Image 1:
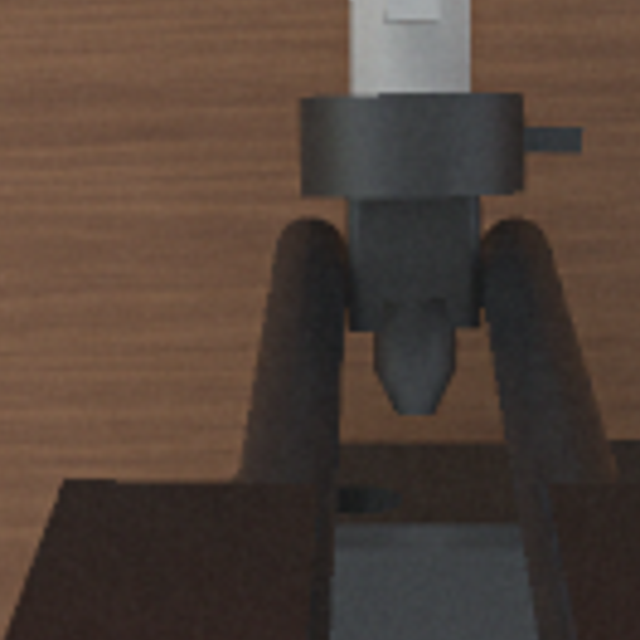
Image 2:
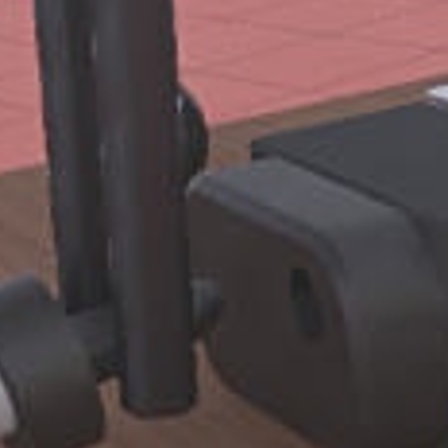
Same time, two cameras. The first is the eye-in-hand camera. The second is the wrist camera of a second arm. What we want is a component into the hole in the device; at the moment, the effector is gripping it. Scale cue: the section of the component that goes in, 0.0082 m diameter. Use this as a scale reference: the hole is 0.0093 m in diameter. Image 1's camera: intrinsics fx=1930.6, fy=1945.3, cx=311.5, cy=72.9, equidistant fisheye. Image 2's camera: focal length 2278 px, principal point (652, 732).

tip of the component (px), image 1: (415, 413)
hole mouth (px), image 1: (356, 499)
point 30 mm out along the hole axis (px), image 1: (355, 199)
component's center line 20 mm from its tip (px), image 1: (413, 207)
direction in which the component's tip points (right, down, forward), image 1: [0.01, 1.00, -0.04]
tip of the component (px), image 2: (217, 297)
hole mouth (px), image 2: (305, 304)
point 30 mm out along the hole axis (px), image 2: (80, 361)
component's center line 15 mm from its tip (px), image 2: (109, 340)
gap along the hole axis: 9.3 mm
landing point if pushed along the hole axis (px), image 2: (284, 280)
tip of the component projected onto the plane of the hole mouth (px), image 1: (415, 504)

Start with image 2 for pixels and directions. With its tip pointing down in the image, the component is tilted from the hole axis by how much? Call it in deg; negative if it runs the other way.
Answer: -7

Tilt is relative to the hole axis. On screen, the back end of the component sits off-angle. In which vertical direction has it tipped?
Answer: Down

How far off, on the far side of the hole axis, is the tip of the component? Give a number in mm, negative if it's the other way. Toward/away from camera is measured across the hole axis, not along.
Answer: 4.9

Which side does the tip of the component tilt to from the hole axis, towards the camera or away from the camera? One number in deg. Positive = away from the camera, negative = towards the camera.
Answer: -2

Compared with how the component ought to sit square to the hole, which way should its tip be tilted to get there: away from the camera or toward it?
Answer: Away from the camera
